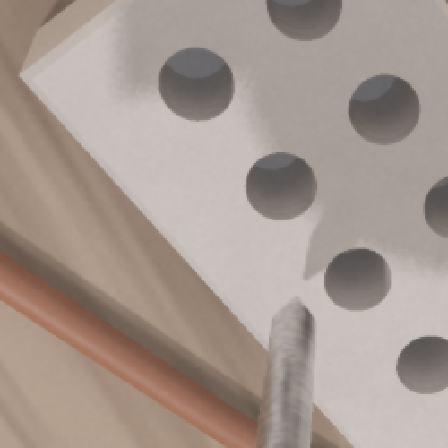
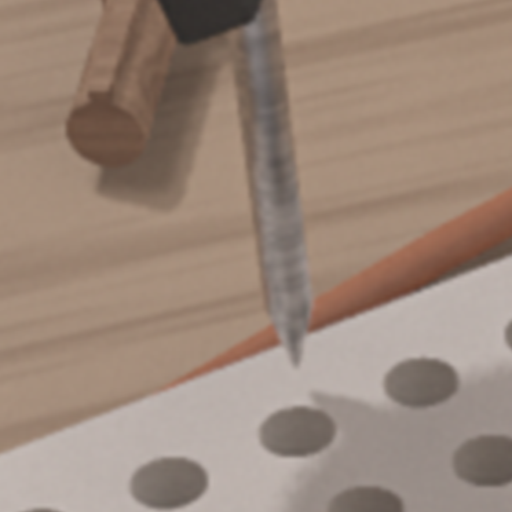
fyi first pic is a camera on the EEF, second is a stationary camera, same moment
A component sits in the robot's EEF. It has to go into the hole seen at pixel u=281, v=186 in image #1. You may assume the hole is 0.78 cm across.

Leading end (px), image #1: (296, 298)
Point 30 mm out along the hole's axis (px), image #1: (303, 293)
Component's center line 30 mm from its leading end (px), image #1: (284, 433)
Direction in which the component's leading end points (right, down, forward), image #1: [-0.10, -0.46, 0.88]
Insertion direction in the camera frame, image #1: [-0.21, -0.44, 0.87]
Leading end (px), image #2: (296, 365)
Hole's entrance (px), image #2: (421, 382)
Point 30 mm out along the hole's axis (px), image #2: (397, 135)
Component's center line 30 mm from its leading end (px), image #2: (262, 95)
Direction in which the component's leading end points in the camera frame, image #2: [0.01, 0.74, 0.67]
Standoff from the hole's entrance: 2.5 mm
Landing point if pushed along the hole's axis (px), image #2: (299, 384)
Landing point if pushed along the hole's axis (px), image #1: (294, 290)
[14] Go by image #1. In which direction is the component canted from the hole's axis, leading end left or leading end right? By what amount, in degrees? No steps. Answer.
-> Right, 7°
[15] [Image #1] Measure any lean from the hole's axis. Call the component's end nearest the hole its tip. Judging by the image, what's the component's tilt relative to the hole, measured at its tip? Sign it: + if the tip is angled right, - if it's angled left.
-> 7°
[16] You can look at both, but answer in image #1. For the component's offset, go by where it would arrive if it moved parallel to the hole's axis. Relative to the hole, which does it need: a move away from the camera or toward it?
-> toward
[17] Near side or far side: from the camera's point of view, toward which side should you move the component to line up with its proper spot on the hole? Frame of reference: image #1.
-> Near side
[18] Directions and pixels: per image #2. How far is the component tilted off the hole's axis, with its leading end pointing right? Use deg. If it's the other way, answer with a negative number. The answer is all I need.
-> 0
